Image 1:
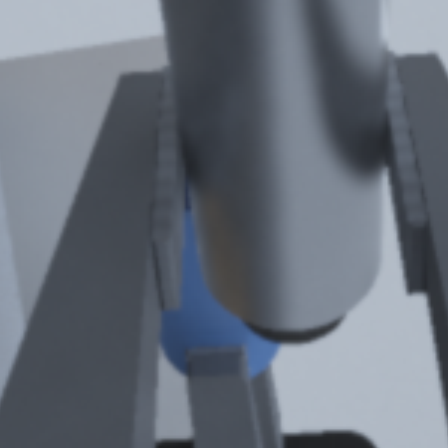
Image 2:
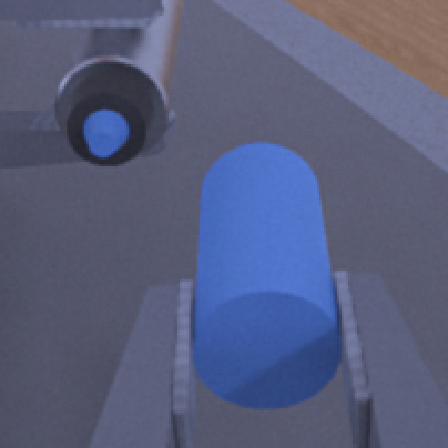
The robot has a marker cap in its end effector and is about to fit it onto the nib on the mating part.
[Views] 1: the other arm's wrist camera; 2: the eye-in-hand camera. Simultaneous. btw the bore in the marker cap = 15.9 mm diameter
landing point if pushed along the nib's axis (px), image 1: (200, 160)
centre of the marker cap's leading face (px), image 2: (260, 195)
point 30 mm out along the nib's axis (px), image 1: (300, 431)

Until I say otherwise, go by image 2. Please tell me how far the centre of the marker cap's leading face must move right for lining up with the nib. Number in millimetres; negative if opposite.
-26.5

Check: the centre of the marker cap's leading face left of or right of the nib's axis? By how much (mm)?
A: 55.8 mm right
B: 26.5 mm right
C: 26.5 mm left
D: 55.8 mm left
B

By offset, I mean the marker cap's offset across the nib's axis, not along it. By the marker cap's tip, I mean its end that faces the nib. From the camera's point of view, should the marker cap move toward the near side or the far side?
Toward the near side.

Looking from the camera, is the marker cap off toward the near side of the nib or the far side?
Far side
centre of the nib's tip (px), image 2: (102, 144)
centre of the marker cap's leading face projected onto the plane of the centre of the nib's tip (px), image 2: (260, 194)
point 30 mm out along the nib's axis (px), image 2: (78, 238)
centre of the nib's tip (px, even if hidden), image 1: (294, 319)
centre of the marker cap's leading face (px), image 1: (200, 162)
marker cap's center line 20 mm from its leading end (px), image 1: (211, 249)
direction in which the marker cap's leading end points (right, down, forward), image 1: [-0.07, -0.73, -0.68]
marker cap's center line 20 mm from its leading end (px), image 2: (263, 259)

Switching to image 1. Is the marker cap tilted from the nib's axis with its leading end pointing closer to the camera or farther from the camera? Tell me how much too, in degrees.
0.3° farther

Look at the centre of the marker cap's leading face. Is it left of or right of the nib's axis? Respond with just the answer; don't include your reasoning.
left

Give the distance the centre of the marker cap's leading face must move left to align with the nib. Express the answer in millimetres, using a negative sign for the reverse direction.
-9.6
